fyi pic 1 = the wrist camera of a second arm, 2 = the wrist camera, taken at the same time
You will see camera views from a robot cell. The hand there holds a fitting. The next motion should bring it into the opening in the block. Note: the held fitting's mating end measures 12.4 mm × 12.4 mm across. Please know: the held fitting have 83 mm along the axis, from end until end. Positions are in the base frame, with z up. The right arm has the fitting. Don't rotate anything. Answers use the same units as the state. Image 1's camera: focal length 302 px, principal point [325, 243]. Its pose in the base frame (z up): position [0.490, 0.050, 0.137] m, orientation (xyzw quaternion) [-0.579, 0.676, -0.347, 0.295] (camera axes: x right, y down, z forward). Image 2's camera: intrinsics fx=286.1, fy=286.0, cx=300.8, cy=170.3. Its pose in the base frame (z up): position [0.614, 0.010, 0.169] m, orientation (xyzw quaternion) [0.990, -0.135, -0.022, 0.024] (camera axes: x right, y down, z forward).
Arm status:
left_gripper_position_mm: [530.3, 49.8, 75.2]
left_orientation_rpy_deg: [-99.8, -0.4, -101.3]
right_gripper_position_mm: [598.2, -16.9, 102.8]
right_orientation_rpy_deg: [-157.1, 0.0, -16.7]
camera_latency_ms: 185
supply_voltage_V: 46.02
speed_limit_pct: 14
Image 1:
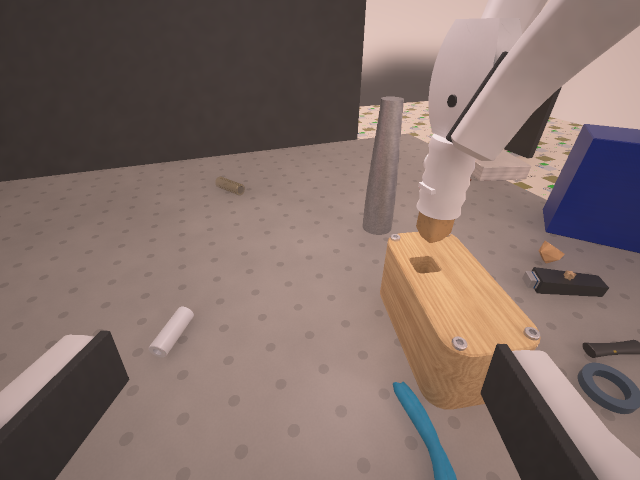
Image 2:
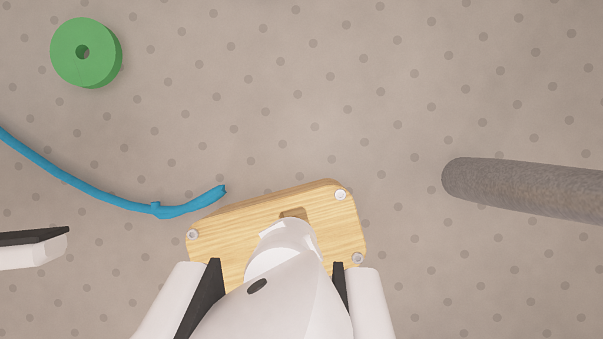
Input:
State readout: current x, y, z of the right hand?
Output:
[598.2, -16.9, 102.8]
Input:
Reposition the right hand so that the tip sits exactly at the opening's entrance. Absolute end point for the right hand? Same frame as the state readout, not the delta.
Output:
[598.2, -17.0, 86.7]
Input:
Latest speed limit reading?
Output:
14%
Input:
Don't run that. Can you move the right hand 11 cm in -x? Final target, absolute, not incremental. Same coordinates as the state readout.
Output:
[488.2, -16.9, 102.8]
